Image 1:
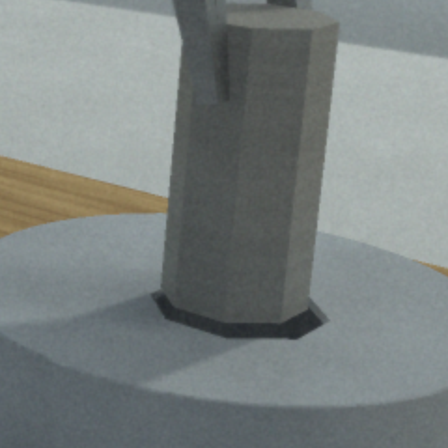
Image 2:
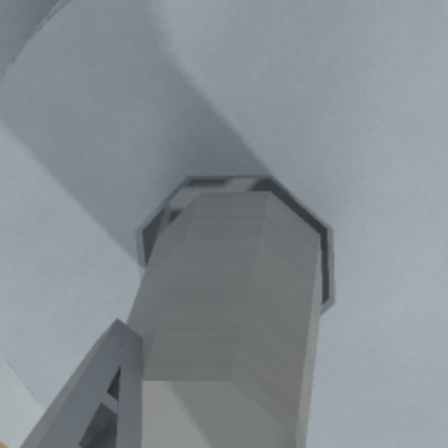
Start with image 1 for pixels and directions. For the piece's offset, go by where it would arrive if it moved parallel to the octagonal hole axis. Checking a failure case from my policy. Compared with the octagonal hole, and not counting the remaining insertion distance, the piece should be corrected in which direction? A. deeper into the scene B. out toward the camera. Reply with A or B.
B

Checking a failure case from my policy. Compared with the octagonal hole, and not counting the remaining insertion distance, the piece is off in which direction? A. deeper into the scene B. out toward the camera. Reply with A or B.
A

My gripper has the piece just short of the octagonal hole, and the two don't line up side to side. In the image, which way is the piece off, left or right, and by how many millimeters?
Left, 1.1 mm

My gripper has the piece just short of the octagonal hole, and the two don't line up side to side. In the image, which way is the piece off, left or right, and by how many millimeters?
Left, 1.1 mm
